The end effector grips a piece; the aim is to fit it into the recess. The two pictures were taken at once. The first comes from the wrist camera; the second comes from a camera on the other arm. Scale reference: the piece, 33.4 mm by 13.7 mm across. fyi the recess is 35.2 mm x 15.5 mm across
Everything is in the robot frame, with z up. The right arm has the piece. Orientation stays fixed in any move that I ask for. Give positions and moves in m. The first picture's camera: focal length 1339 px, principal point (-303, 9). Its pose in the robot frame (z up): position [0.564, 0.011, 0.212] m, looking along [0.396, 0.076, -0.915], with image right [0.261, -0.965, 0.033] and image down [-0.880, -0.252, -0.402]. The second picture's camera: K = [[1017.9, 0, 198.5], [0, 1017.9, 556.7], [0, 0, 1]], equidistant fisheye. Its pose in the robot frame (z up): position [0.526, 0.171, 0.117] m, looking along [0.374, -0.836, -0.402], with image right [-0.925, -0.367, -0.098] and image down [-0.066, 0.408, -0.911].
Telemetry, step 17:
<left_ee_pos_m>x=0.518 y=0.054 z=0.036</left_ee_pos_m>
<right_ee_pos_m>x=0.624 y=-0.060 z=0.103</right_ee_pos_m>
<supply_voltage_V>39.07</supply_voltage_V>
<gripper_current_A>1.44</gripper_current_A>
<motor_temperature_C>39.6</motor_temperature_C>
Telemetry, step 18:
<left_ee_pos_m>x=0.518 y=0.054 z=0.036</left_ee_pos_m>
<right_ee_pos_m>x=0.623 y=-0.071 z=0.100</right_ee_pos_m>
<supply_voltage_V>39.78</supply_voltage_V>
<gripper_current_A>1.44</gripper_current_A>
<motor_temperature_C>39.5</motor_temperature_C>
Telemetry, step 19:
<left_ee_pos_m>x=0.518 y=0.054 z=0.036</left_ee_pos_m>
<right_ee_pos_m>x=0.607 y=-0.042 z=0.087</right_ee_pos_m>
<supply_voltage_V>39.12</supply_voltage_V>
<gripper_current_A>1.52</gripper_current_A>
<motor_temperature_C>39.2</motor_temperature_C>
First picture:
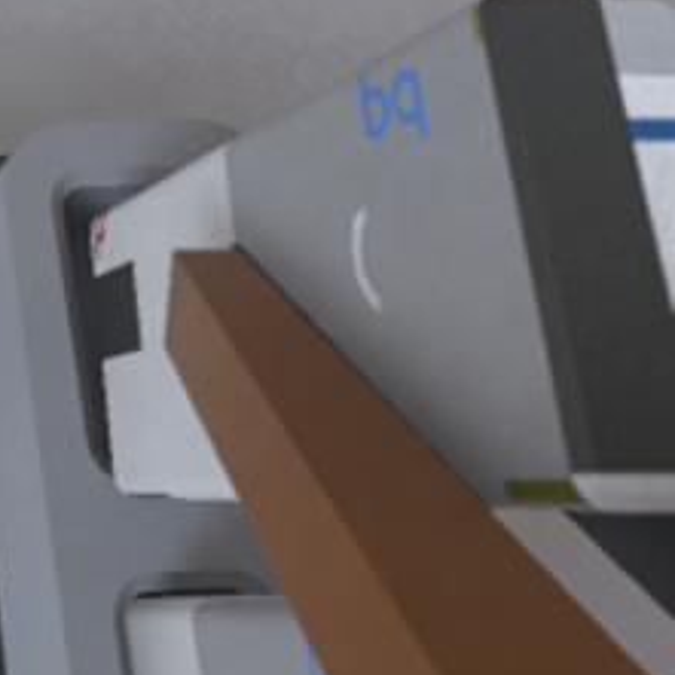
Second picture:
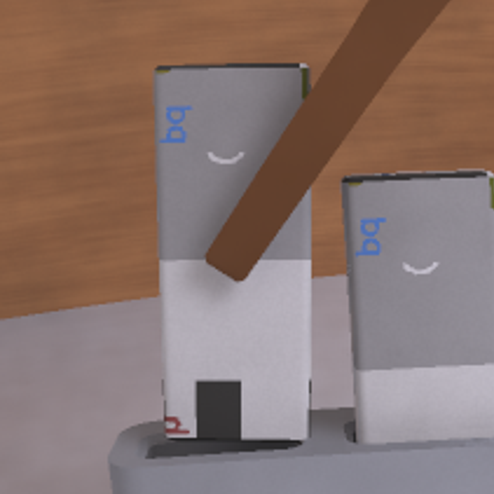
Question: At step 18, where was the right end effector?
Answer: x=0.623 y=-0.071 z=0.100
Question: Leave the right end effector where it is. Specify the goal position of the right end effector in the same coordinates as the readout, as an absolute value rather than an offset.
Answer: x=0.607 y=-0.042 z=0.087
